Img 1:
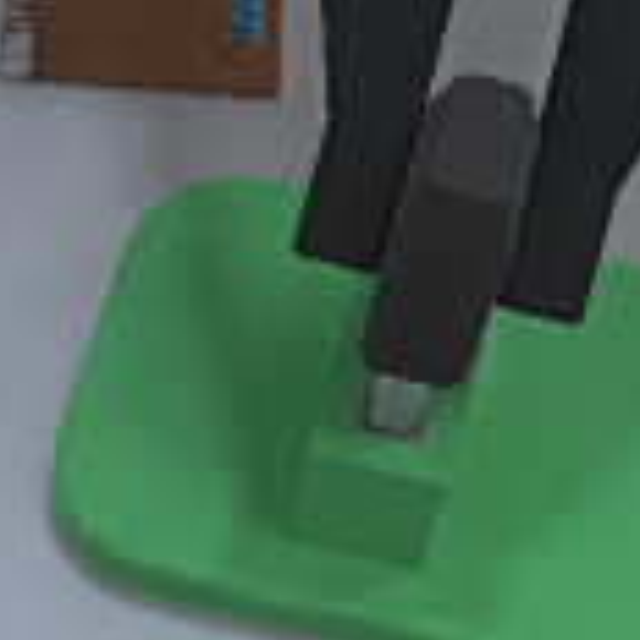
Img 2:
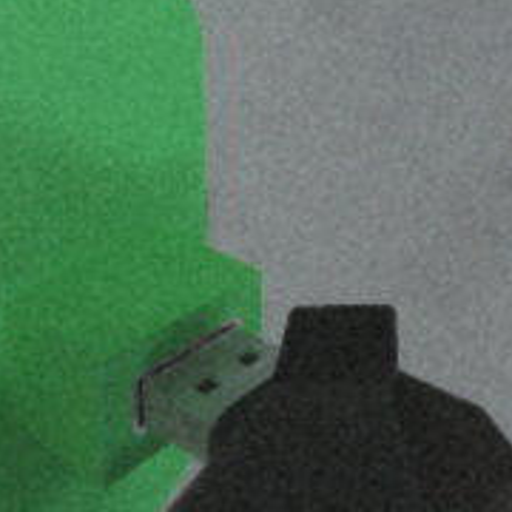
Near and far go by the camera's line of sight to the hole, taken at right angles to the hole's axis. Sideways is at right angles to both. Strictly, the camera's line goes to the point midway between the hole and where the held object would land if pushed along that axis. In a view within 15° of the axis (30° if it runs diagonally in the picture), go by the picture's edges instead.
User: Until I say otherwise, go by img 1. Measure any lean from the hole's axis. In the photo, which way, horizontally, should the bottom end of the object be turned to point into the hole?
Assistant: Right
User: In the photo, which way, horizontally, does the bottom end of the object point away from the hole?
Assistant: Left
